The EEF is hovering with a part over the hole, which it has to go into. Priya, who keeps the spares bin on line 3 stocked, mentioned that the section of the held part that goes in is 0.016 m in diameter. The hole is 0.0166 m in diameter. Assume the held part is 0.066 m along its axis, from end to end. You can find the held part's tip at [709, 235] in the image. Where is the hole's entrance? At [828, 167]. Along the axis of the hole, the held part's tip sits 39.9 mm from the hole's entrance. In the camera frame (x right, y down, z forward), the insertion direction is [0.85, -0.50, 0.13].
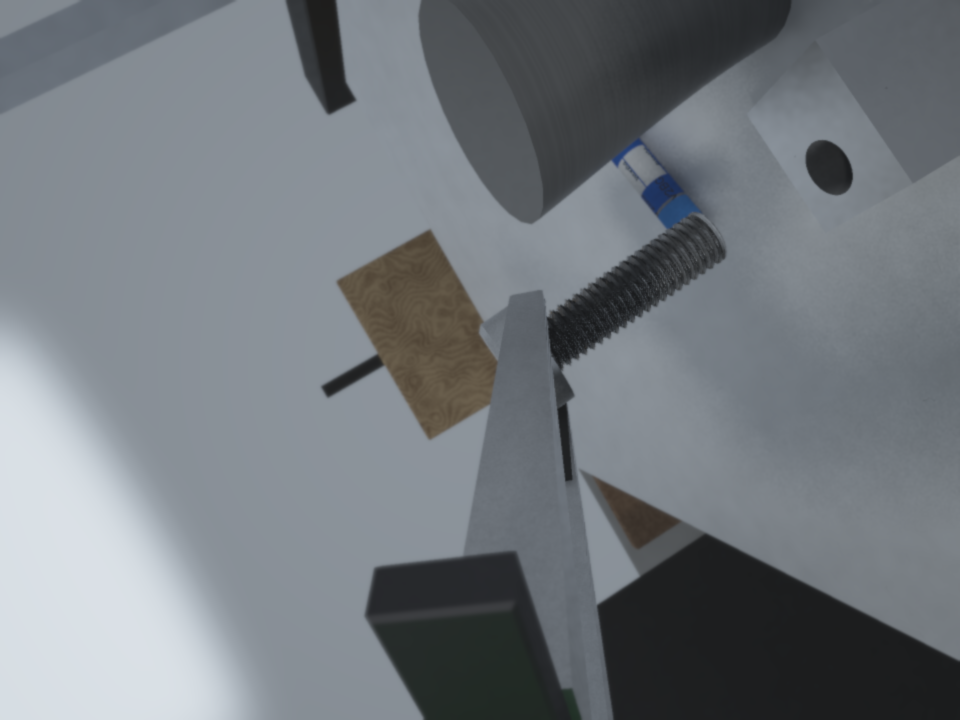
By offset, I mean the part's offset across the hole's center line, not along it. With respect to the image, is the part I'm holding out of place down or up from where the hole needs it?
up
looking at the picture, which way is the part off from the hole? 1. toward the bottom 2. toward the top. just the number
2
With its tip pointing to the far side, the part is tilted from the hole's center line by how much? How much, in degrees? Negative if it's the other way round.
-8
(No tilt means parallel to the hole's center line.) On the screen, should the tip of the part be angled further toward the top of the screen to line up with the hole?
No
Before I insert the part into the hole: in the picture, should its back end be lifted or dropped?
Lifted
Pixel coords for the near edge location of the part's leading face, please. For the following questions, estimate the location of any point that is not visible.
[718, 230]
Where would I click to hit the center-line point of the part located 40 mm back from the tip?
[586, 319]
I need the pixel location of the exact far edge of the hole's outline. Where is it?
[810, 178]
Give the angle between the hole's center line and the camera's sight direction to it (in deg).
53°
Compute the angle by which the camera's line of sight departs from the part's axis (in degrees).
70°
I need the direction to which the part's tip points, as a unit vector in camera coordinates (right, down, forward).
[0.82, -0.57, 0.00]
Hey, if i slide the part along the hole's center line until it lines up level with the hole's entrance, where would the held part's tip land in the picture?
[826, 166]
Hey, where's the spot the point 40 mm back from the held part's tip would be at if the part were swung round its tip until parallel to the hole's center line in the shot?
[585, 308]
